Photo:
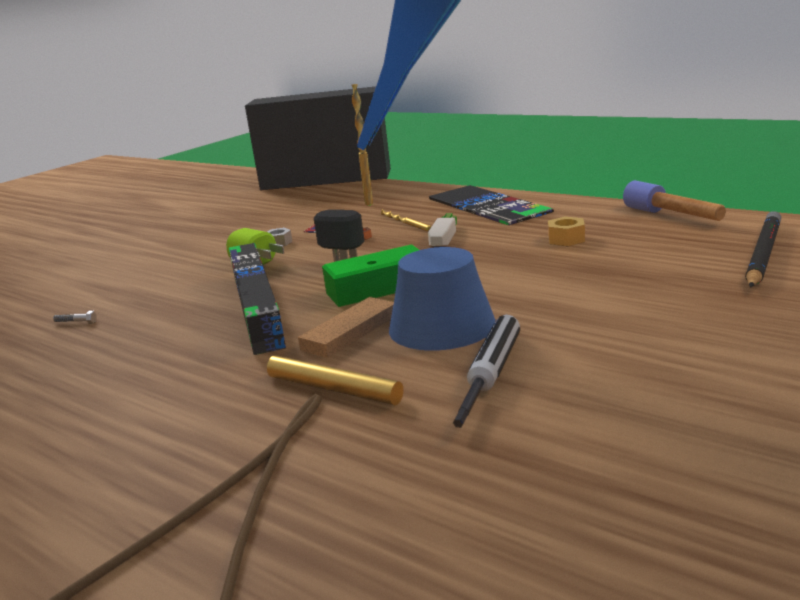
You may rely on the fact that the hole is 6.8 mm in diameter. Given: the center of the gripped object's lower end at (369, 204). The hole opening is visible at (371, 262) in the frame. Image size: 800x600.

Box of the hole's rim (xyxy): [366, 260, 376, 264]
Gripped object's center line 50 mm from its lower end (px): (359, 126)
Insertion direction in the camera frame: [0.11, 0.92, 0.38]
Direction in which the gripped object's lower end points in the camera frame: [0.11, 0.93, 0.35]
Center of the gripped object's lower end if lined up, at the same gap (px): (364, 205)
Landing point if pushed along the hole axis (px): (376, 261)
